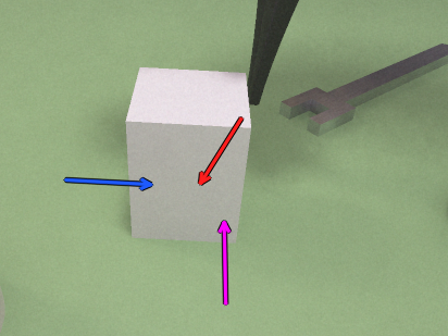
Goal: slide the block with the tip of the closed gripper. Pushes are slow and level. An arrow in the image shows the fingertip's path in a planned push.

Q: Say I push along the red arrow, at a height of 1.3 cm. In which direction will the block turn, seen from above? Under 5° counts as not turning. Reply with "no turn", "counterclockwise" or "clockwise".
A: clockwise
